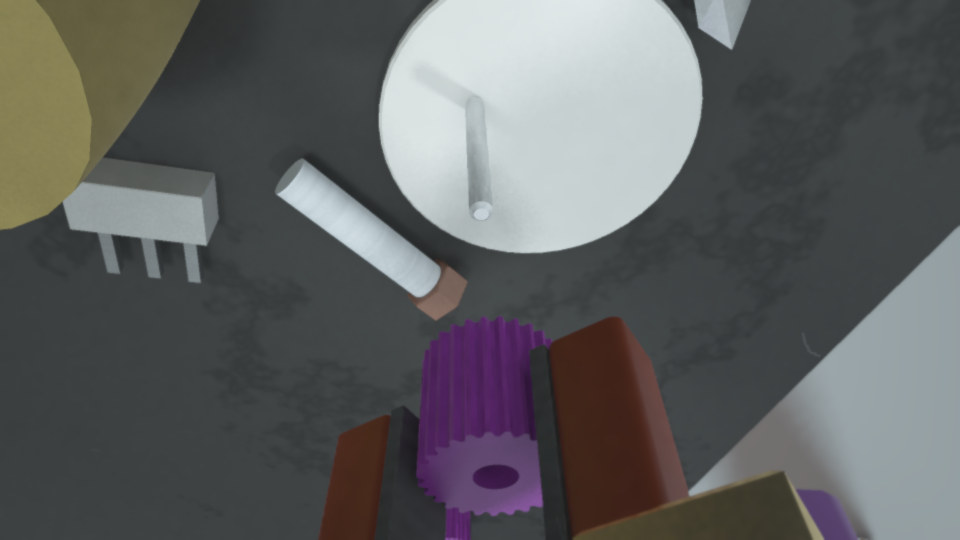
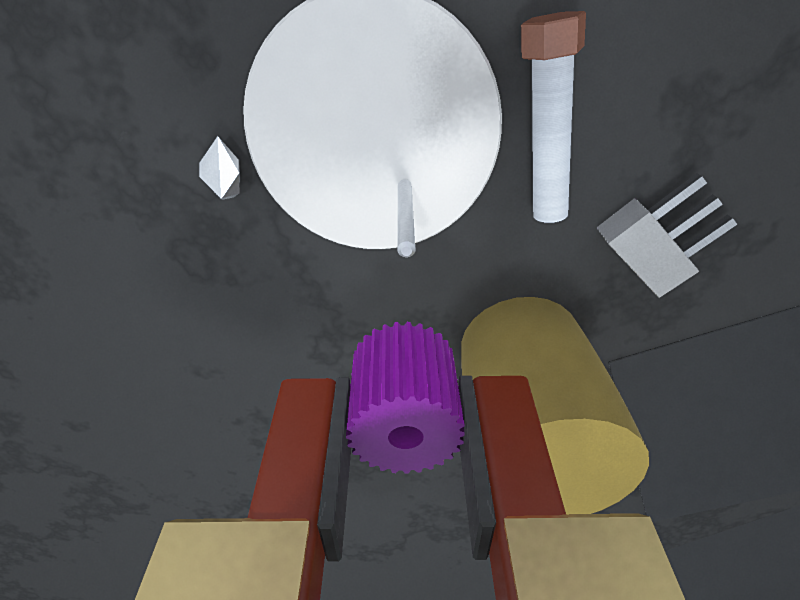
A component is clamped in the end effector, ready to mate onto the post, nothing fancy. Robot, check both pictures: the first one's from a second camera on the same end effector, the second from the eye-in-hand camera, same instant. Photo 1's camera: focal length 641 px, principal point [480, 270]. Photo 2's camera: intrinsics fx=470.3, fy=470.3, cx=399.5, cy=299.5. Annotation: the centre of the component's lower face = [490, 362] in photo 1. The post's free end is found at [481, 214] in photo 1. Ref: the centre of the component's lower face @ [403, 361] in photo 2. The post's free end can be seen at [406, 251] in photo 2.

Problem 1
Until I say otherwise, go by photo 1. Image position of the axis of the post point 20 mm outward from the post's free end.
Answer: [485, 279]

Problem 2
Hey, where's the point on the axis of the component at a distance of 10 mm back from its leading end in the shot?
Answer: [493, 416]

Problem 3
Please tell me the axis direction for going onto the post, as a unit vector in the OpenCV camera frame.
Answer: [-0.04, -0.66, 0.75]

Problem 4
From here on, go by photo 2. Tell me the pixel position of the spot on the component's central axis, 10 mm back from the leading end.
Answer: [404, 396]

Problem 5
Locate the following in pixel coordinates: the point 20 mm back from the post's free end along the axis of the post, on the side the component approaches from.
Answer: [407, 291]

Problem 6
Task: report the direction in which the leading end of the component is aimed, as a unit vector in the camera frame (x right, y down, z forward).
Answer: [-0.02, -0.58, 0.81]

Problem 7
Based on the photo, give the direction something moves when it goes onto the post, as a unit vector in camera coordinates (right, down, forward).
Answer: [0.00, -0.58, 0.81]

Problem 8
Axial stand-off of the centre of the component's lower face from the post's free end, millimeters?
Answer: 42.2 mm

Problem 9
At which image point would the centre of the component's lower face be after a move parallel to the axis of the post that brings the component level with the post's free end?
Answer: [402, 258]

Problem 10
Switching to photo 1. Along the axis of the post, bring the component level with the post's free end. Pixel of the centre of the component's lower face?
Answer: [480, 204]

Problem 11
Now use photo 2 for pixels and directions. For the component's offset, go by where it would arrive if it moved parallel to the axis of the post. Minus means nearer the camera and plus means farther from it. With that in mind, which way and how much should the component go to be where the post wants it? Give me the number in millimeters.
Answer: -2.3 mm

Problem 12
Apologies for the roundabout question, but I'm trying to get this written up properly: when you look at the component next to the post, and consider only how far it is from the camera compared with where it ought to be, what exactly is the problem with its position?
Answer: It's too far from the camera

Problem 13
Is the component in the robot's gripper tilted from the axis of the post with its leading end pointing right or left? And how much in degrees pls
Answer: left, 0.8 degrees

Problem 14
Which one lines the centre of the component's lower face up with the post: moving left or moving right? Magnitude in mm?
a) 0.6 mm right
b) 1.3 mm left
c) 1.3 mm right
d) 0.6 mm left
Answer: c

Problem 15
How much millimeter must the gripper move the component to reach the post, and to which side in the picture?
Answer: 1.3 mm to the right
